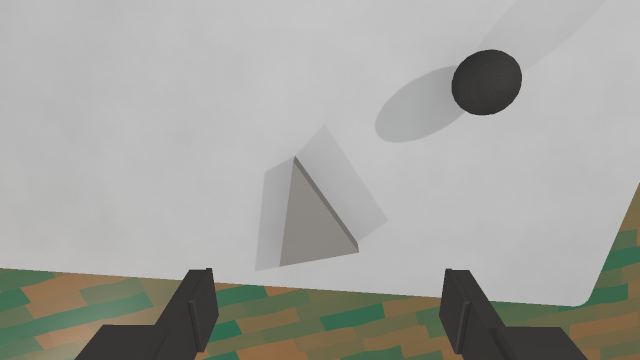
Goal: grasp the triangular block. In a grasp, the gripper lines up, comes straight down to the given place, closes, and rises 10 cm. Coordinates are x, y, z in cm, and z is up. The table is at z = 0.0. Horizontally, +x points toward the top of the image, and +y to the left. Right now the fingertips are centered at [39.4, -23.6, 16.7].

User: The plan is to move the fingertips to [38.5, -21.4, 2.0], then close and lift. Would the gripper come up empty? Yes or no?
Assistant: Yes
